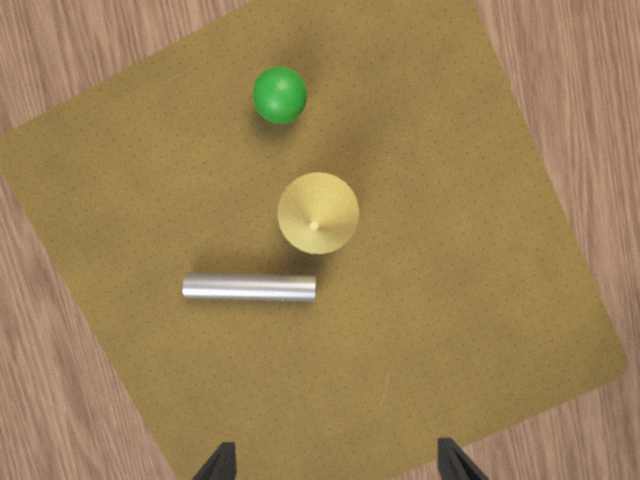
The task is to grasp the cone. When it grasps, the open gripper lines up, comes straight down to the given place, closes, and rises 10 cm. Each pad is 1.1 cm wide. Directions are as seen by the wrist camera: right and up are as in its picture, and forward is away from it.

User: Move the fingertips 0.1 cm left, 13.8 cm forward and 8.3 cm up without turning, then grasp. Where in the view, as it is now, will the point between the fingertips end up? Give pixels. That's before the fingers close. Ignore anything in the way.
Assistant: (326, 218)

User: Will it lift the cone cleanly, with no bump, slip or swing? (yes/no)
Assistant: yes

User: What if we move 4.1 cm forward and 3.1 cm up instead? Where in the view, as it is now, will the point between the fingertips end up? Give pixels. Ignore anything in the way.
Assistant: (332, 331)

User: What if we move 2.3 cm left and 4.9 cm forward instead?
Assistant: (279, 400)

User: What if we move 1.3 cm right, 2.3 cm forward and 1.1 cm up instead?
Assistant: (370, 397)
